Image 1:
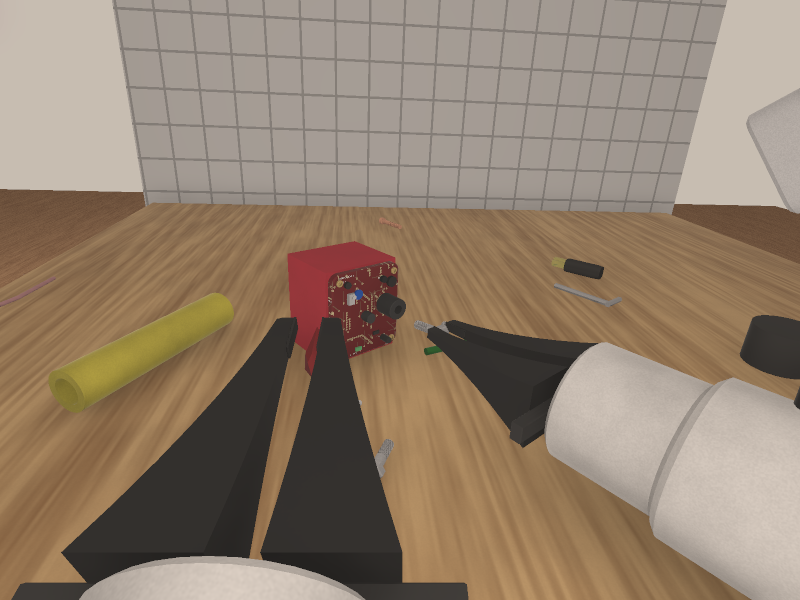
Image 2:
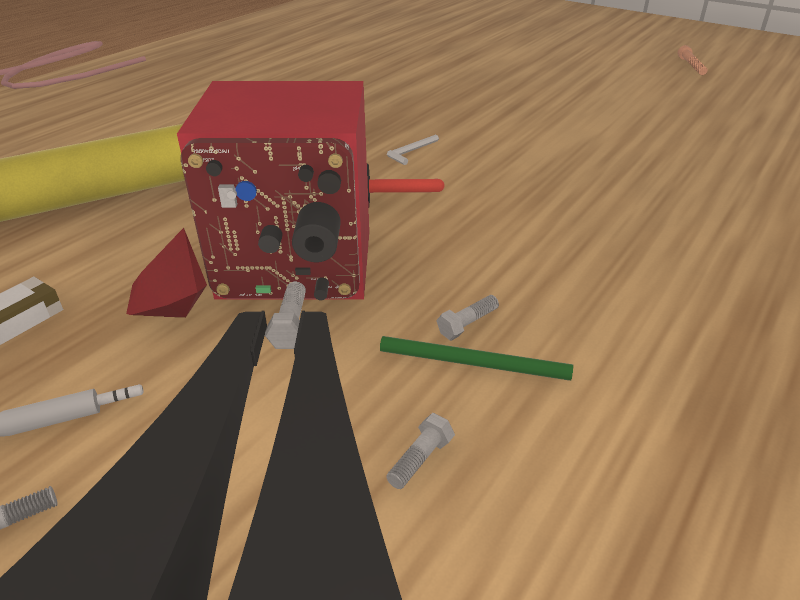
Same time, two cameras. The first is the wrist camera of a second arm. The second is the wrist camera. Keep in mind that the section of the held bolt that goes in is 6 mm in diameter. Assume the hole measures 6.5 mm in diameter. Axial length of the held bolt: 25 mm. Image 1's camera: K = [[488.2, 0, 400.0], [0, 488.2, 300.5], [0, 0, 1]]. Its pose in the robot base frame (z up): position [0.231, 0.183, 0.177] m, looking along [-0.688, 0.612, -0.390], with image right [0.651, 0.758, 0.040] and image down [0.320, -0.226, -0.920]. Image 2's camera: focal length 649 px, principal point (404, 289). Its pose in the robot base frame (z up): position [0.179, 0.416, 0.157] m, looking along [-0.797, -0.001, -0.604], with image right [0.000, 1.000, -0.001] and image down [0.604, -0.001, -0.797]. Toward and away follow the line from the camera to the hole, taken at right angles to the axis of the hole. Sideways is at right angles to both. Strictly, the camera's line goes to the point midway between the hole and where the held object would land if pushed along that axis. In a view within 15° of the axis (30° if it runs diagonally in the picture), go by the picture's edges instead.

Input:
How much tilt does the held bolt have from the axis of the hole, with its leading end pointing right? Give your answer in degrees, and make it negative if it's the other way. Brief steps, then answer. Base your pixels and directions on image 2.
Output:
Leading end at (296, 289)
20 mm back along its center line: (285, 326)
If it were straight, that would be at (286, 332)
The difference has a component of 1.9 px left
At about 3.65 px/mm, that's 1.9 / 3.65 = 0.5 mm
Its rear end leans asin(0.5 / 20) = 1° that way, so its leading end points right
Answer: 1
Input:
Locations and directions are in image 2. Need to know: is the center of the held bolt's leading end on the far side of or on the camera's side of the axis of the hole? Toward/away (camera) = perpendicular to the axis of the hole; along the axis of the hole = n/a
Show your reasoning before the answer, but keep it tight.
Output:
Image 2: leading end at (296, 289), hole at (314, 244)
Image 1: leading end at (417, 324), hole at (398, 309)
Let g be the gap along the axis, d the offset away from image 2's camera, and s the offset to the right in image 2
s ≈ -2.6 mm
In image 2 it looks 14.5 mm out along the axis: 0.56 g + 0.83 d + 0.01 s = 14.5
In image 1 it looks 2.9 mm across the axis (down is positive): 0.95 d - 0.33 s = 2.9
Solving: g = 22.8 mm, d = 2.1 mm
Answer: far side
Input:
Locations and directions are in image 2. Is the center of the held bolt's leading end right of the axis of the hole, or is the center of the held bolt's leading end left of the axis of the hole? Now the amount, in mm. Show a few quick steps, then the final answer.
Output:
Leading end at (296, 289), hole at (314, 244)
Gap along the axis ≈ 22.7 mm
Pushed straight in, it lands at (305, 248)
Its miss has a component of 8.1 px left
Scale that way ≈ 3.06 px/mm
Offset = 8.1 / 3.06 = 2.6 mm
Answer: left, 2.6 mm
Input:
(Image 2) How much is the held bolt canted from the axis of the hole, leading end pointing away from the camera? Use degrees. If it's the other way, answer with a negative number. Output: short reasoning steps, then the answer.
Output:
If it were straight, the held bolt would be seen about 38° from end-on
It's seen about 32° from end-on
Its rear end leans 38 - 32 = 6° towards the camera, so its leading end points away from the camera
Answer: 6
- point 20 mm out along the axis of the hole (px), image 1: (417, 319)
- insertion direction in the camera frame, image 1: [-0.65, -0.32, 0.69]
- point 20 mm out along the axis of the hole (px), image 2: (307, 280)
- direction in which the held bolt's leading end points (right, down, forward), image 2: [0.00, -0.51, 0.86]
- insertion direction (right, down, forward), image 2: [0.00, -0.60, 0.80]
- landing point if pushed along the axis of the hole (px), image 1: (394, 312)
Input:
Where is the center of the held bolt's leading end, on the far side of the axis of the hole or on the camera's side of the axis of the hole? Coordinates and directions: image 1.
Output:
camera's side
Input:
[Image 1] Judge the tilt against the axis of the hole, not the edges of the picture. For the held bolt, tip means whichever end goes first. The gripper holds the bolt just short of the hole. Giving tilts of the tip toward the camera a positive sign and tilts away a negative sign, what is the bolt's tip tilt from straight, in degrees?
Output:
-3°
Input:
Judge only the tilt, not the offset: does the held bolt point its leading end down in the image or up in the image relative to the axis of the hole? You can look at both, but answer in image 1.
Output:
down
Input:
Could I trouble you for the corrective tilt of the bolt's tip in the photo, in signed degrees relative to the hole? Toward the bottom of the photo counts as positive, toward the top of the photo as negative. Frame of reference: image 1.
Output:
-5°
